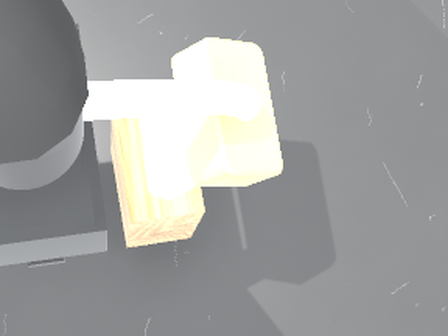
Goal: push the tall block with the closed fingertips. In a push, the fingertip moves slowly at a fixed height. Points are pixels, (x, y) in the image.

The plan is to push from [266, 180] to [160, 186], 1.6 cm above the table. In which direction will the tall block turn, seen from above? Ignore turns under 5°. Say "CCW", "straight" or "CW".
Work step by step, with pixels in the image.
In the image, it goes mostly left.
The center of mass is at [153, 177]. Projected to the push's height, it's at [151, 186].
The push's line passes through the center of mass.
Pushing left, through the center of mass, slides it with almost no turn.
Answer: straight
